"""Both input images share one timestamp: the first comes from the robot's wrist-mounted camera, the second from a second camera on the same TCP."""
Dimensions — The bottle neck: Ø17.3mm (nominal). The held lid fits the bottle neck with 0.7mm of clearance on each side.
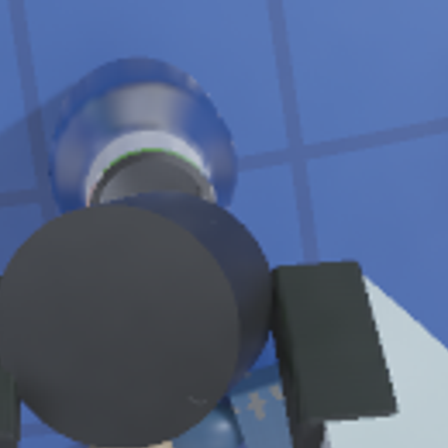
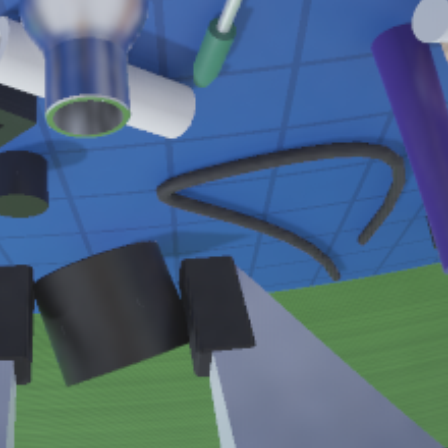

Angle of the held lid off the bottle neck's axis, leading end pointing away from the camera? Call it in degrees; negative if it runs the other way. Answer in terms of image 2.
-9.0
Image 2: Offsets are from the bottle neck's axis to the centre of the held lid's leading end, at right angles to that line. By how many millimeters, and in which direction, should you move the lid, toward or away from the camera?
2.3 mm away from the camera
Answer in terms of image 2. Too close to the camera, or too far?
Too close.
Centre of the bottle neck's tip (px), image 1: (152, 212)
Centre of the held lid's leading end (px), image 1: (165, 299)
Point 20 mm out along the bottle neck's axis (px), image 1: (160, 250)
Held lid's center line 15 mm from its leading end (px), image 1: (125, 322)
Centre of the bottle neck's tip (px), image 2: (88, 118)
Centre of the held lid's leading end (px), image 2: (94, 265)
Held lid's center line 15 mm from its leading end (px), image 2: (124, 343)
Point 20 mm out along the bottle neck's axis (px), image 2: (91, 210)
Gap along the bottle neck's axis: 31.9 mm
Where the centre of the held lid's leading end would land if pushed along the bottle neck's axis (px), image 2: (88, 112)
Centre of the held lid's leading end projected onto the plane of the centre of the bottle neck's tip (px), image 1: (152, 228)
